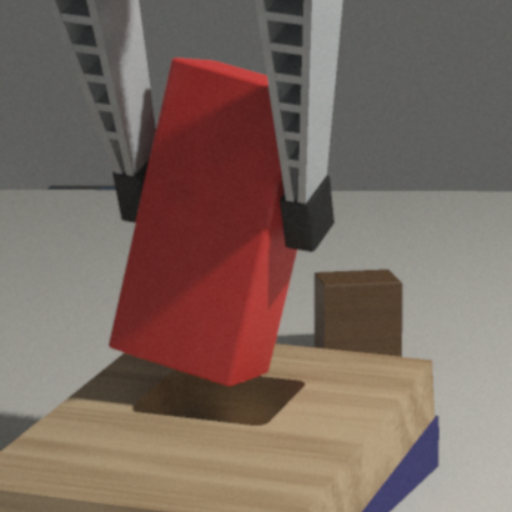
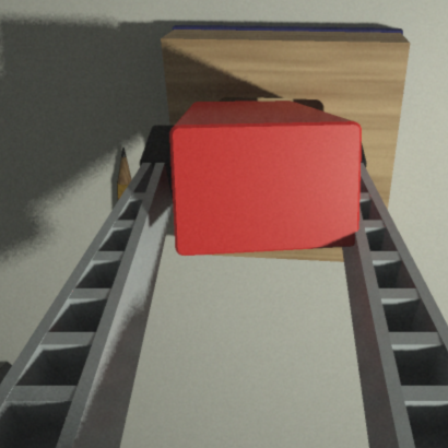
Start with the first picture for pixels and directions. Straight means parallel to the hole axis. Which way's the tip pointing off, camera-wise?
Toward the camera.

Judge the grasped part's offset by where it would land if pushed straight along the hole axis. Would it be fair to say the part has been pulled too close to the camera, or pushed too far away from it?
pushed

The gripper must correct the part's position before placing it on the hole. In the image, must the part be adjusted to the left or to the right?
To the right

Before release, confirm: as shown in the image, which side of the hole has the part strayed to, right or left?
Left

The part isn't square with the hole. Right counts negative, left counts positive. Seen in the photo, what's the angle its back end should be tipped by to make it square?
18°
